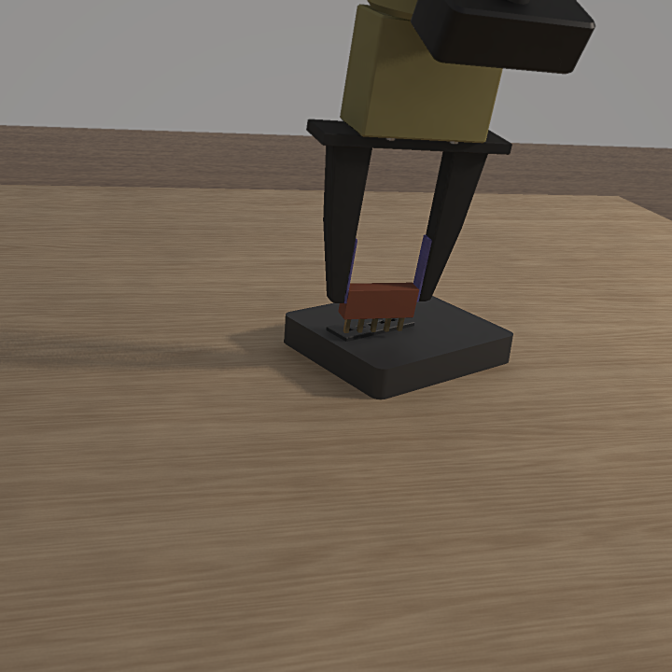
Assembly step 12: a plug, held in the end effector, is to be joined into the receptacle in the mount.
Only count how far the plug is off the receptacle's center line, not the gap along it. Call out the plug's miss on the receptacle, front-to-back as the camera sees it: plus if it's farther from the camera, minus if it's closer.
-17.7 mm
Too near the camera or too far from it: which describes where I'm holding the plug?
Too near the camera.
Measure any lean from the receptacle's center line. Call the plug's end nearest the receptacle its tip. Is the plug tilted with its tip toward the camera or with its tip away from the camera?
It's tilted 5° with its tip away from the camera.
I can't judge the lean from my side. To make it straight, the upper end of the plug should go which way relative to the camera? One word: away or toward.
away
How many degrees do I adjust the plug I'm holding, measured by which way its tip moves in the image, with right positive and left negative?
5°
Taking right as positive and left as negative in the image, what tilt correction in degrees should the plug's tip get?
5°
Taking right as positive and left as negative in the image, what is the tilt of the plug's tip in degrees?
-5°
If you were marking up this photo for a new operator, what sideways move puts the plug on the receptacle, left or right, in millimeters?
Left, 1.2 mm
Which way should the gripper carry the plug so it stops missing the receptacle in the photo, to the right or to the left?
It should carry it to the left.
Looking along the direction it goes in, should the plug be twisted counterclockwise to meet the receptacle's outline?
Yes.
